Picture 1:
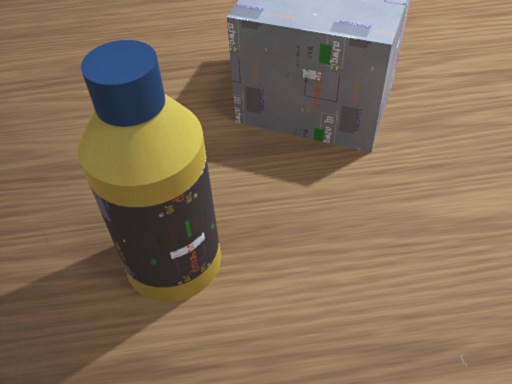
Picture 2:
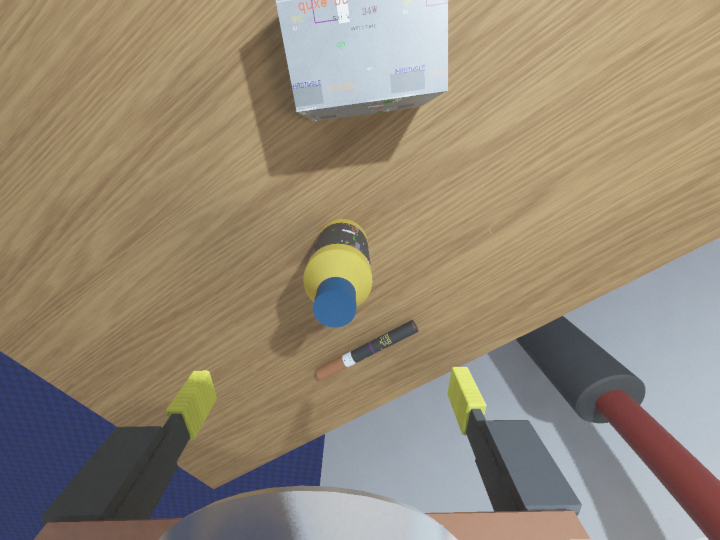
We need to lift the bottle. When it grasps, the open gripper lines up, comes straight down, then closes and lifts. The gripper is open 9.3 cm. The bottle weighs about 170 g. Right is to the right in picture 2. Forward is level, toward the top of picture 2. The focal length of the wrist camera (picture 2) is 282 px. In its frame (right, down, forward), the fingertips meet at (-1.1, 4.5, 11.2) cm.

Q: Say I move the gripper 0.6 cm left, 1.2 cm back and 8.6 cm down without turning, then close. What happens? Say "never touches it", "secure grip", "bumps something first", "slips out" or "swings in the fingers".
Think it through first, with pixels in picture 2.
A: Open fingertips: (266, 301) and (400, 299)
Their height above the table: 11.8 cm
Way in: clear.
The fingers overlap it by 1.4 cm from their tips.
Width at the pads: 2.7 cm
Once gripped, the pads press on it head-on.
Weight: about 170 g
Center of mass: (340, 263), 0.2 cm horizontally from the middle of where it's gripped
The pads can hold that.
Answer: secure grip

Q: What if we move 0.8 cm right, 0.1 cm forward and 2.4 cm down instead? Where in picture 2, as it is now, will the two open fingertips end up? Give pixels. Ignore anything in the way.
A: (254, 343) and (451, 340)

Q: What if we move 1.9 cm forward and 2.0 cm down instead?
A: (226, 315) and (440, 313)
